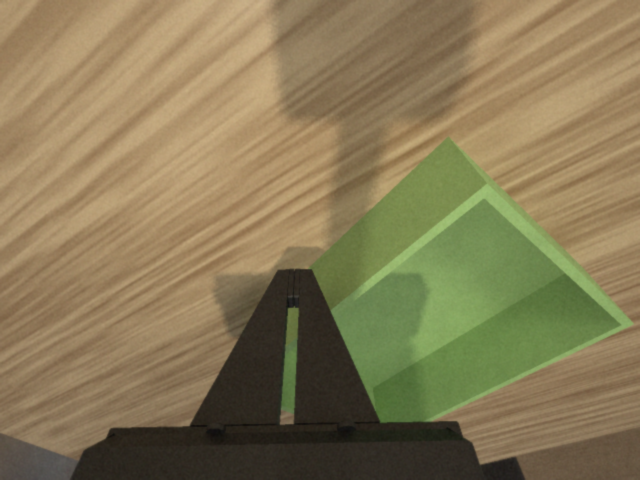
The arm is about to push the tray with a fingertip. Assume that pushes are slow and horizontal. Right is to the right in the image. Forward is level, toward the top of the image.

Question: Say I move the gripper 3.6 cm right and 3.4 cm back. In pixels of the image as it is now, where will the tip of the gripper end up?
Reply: [369, 321]

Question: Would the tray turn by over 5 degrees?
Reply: No.

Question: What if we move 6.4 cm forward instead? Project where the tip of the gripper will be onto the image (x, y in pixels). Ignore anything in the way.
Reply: [287, 134]

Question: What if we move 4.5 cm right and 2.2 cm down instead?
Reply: [386, 242]

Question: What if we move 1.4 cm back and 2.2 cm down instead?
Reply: [298, 264]

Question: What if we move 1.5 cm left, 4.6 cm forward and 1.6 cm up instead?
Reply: [241, 207]

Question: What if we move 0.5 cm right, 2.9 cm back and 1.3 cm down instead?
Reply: [308, 297]

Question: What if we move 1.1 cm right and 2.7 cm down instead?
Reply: [318, 237]
